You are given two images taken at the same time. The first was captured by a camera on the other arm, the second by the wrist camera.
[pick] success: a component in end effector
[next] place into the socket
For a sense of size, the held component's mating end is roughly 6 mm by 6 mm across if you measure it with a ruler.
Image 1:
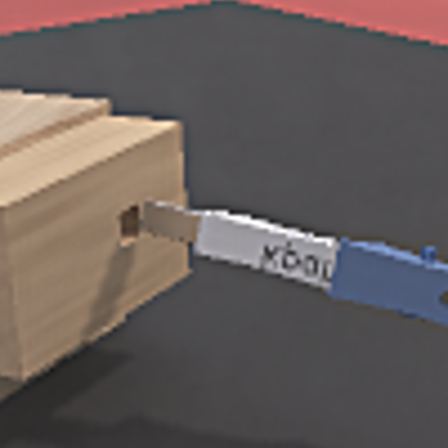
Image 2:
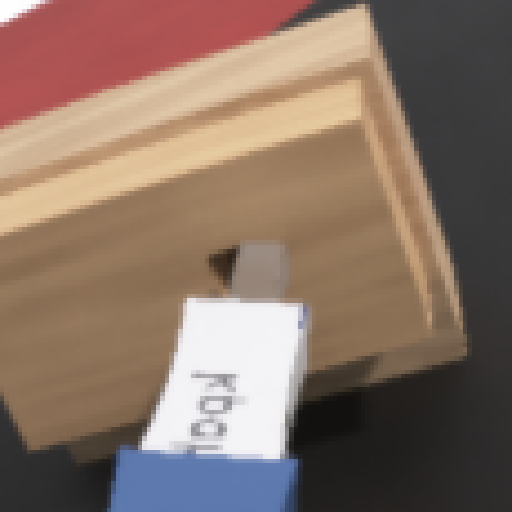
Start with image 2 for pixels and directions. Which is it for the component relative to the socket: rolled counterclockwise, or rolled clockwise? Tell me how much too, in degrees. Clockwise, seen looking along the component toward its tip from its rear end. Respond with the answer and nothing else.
clockwise, 20 degrees
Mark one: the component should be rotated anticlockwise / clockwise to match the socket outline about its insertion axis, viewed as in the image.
anticlockwise
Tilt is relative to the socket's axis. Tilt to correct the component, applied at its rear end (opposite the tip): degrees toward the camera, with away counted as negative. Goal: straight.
6°
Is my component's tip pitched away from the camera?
No.
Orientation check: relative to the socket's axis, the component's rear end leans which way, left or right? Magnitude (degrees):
left, 2 degrees
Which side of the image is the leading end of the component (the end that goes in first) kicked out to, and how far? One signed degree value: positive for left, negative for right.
-2°
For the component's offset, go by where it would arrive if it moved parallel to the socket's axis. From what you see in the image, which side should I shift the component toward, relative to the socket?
The left
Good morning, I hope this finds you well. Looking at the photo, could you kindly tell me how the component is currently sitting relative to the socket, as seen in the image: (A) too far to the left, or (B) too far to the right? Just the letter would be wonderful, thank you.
B
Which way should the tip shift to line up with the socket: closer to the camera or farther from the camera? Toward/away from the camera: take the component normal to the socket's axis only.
farther
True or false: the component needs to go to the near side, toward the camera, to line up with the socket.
False
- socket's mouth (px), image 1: [129, 225]
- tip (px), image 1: [149, 215]
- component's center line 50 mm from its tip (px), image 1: [374, 274]
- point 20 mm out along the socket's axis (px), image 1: [220, 237]
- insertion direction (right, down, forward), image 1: [-0.89, -0.17, 0.43]
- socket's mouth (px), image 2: [239, 271]
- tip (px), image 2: [263, 262]
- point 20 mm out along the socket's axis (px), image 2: [226, 341]
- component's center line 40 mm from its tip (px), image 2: [218, 455]
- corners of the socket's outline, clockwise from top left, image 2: [205, 256], [254, 241], [272, 286], [223, 301]
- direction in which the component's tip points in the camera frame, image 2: [0.13, -0.55, 0.82]
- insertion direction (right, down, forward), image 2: [0.07, -0.47, 0.88]
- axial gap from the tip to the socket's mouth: 2.1 mm
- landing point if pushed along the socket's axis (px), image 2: [264, 256]
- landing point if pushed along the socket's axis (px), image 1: [140, 214]
